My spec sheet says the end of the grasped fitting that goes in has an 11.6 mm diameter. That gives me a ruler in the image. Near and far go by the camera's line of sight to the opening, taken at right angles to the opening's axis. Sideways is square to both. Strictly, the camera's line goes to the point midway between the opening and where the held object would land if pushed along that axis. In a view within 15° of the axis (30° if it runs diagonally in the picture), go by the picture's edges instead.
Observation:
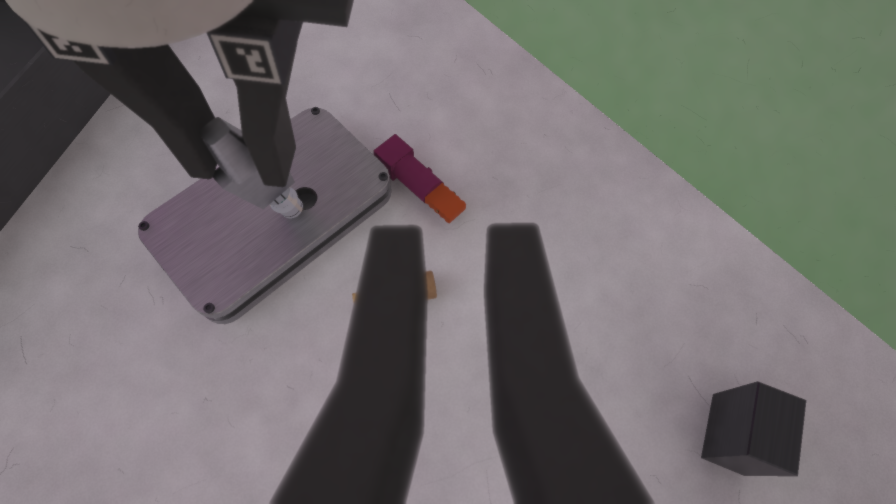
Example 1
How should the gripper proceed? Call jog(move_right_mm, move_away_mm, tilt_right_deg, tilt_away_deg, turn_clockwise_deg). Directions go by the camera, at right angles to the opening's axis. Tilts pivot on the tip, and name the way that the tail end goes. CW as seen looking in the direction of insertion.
jog(7.4, 3.3, 9, 2, 0)
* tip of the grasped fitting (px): [292, 208]
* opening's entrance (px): [303, 198]
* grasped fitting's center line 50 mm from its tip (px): [245, 162]
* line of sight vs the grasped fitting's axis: 31.3 degrees
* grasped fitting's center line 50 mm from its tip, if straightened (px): [261, 150]
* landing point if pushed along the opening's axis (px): [292, 209]
